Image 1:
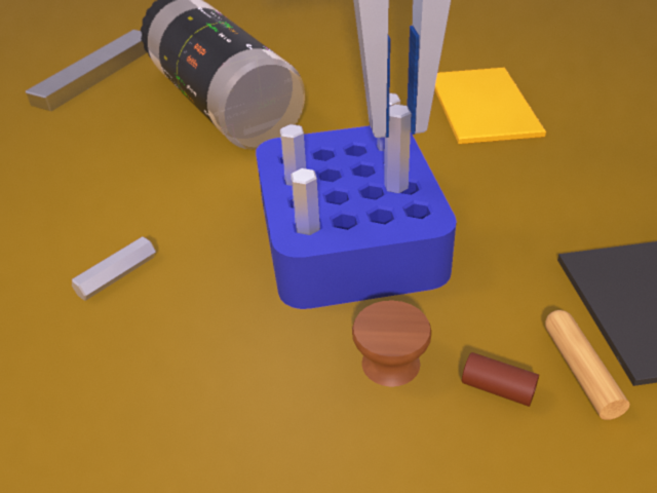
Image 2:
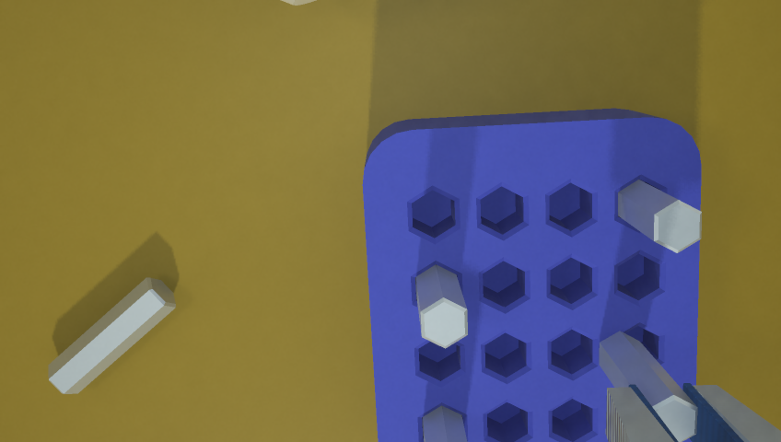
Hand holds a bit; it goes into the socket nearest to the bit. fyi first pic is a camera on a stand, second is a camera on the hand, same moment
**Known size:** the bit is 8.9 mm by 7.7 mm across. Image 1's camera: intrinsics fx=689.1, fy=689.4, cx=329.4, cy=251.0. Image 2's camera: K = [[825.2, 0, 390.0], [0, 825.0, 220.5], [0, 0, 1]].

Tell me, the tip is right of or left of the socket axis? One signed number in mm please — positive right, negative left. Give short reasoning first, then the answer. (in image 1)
Tip at (396, 187), socket at (407, 186)
Gap along the axis ≈ 0.2 mm
Pushed straight in, it lands at (396, 187)
Its miss has a component of 10.9 px left
Scale that way ≈ 2.81 px/mm
Offset = 10.9 / 2.81 = 3.9 mm
Final answer: -3.9

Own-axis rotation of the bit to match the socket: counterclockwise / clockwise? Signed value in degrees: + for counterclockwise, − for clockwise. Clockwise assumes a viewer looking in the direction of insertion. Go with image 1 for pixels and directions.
1

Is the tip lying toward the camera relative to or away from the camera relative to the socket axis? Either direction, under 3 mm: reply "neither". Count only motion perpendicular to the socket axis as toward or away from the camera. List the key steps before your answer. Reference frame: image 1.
Image 1: tip at (396, 187), socket at (407, 186)
Image 2: tip at (618, 351), socket at (639, 350)
Let g be the gap along the axis, d the offset away from image 1's camera, and s the offset to the right in image 1
s ≈ -3.9 mm
In image 1 it looks -0.6 mm out along the axis: 0.82 g + 0.57 d + 0.01 s = -0.6
In image 2 it looks -2.1 mm out along the axis: 0.45 g - 0.53 d + 0.72 s = -2.1
Solving: g = 0.2 mm, d = -1.2 mm
Final answer: neither
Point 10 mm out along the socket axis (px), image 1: (407, 162)
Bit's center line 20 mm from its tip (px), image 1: (397, 138)
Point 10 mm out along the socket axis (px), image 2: (656, 369)
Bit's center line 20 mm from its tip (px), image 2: (651, 394)
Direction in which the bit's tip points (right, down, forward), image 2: [-0.01, -0.20, 0.98]
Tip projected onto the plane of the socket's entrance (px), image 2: (618, 351)
